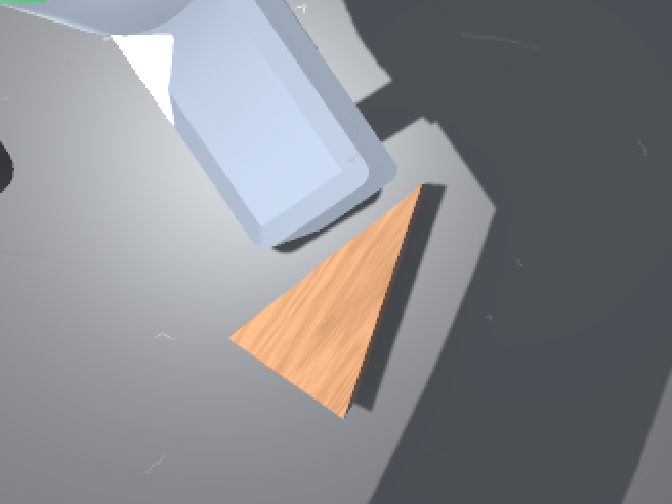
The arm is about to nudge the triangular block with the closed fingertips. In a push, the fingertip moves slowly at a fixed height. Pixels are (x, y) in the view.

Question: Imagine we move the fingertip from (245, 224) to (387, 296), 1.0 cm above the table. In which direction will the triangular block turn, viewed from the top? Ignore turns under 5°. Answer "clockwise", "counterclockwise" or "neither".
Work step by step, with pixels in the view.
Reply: In the view, it goes mostly right.
The center of mass is at (336, 309).
The push's line passes above the center of mass.
Pushing right, above the center of mass, turns it clockwise.
Answer: clockwise
